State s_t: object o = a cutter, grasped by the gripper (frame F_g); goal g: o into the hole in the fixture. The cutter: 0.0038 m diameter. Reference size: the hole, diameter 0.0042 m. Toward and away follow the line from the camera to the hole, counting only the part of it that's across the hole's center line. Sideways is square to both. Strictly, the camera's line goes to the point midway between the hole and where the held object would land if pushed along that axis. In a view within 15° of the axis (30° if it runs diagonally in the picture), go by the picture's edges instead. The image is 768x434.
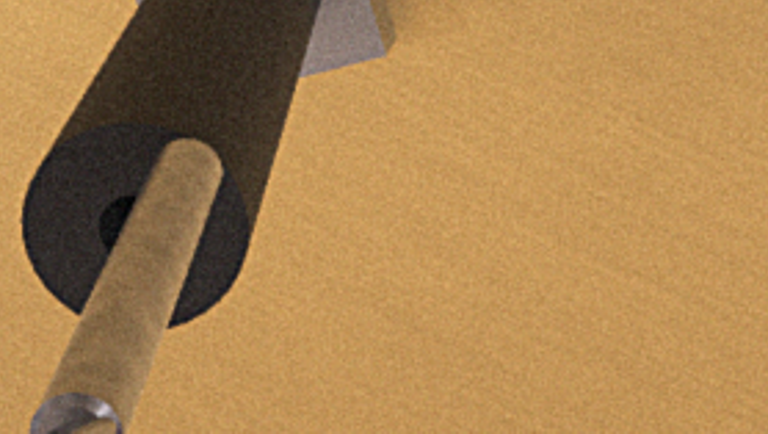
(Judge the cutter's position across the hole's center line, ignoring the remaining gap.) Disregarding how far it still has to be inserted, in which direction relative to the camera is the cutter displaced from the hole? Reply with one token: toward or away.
toward
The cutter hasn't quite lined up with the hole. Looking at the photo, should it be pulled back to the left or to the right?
It should be pulled back to the left.
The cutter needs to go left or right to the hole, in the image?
Left
